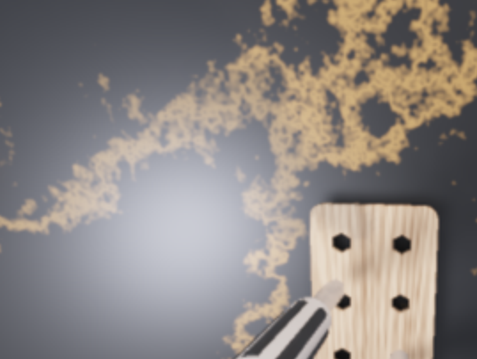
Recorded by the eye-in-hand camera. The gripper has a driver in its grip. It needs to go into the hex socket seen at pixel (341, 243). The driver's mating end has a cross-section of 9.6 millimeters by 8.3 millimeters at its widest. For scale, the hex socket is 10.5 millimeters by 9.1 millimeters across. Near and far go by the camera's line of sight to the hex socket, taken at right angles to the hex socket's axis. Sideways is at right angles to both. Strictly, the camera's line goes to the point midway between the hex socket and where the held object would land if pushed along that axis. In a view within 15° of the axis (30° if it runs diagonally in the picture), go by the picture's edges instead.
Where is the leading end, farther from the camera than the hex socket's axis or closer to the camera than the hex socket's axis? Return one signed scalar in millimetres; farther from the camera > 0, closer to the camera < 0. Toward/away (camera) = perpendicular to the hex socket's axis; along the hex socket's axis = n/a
+16.2

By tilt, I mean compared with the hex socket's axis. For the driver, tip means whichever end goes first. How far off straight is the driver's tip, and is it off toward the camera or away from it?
4°, away from the camera

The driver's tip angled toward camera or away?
away

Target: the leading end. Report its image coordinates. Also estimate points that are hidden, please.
(335, 288)

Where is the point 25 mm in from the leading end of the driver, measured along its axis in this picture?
(325, 300)

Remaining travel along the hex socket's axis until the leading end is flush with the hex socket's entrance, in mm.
Can't tell exactly at this size: about 0 to 28 mm. A closer look would settle it.

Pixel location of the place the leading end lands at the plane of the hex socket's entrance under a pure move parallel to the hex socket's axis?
(339, 278)

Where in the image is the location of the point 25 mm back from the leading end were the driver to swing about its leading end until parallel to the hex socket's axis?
(327, 305)
